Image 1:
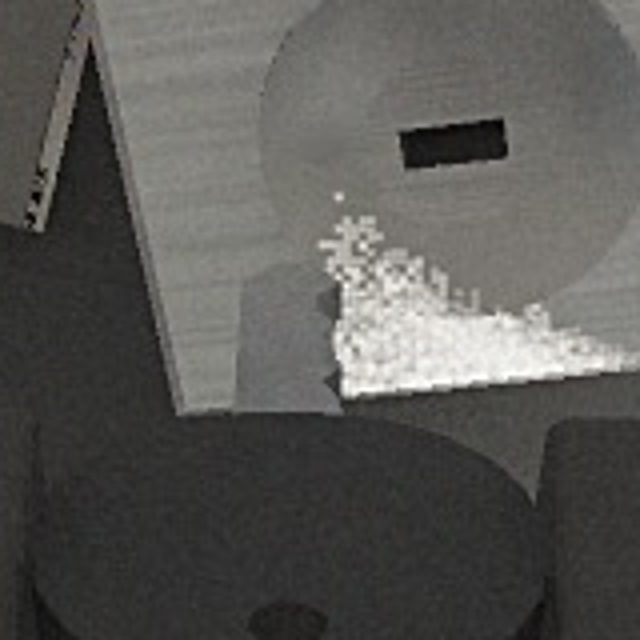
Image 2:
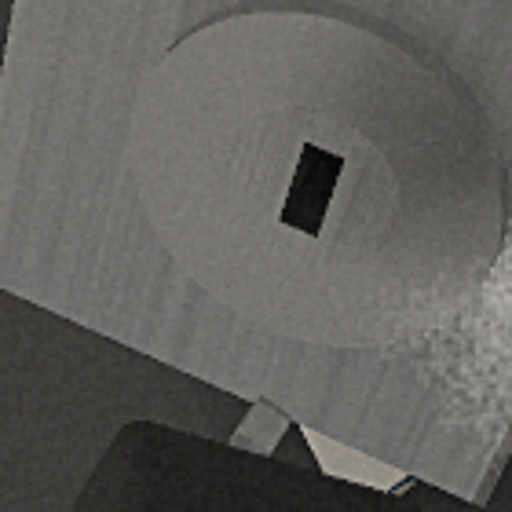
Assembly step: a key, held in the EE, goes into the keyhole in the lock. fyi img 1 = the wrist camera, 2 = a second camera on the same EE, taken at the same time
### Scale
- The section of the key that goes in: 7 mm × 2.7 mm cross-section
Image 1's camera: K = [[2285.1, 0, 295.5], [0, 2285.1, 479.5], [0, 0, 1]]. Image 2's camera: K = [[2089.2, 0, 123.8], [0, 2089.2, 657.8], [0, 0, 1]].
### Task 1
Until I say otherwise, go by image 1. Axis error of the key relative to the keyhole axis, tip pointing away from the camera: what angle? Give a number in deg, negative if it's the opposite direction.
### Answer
1

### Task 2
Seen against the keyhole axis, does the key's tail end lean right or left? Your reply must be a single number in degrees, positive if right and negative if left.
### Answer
5

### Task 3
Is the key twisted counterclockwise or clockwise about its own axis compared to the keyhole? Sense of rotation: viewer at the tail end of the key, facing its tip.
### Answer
clockwise

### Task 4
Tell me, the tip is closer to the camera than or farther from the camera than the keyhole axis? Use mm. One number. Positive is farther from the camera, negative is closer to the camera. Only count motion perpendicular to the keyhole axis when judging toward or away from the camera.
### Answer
7
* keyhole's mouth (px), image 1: x=453, y=144
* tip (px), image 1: x=295, y=280
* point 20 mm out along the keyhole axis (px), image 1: x=443, y=272
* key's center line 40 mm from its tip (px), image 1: x=288, y=620
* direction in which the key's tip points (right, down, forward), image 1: [0.01, -0.52, 0.86]
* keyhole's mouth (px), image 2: x=311, y=190
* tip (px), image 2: x=269, y=413
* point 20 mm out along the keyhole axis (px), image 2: x=205, y=367
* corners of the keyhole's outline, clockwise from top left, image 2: x=305, y=140, x=345, y=158, x=317, y=237, x=278, y=220
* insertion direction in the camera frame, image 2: [0.39, -0.70, 0.60]
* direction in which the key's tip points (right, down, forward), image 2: [0.37, -0.65, 0.66]
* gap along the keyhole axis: 11 mm
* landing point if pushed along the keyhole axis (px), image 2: x=319, y=322
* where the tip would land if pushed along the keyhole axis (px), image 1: x=308, y=212
